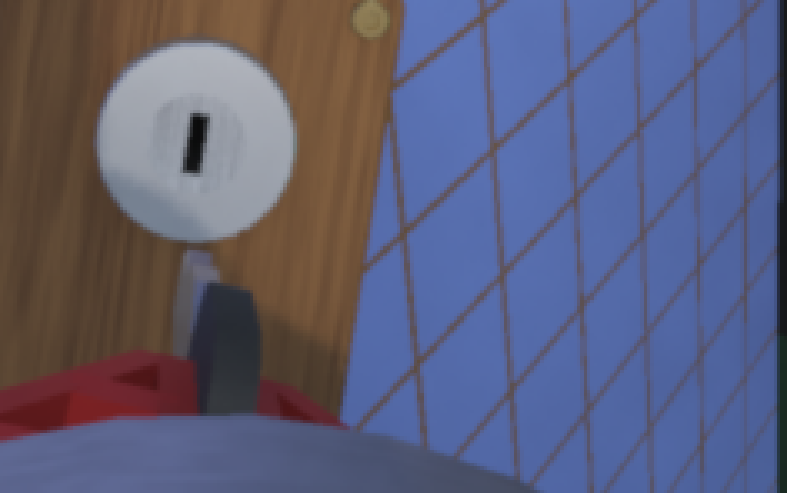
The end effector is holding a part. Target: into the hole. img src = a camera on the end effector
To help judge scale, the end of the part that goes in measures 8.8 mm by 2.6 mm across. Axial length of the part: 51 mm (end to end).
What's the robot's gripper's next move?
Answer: Swing the part's back end 6° away from the camera, pivoting on its tip. Twist it 5° counterclockwise, as seen from its back end. Move the part 0.6 mm toward the camera. Then push it straight in.
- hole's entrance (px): (196, 143)
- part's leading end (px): (192, 269)
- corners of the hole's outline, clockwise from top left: (191, 112), (210, 115), (200, 175), (181, 172)
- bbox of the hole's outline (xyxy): [181, 112, 210, 175]
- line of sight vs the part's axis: 18°
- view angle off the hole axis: 18°
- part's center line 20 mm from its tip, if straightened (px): (190, 356)
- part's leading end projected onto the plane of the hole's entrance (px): (195, 147)
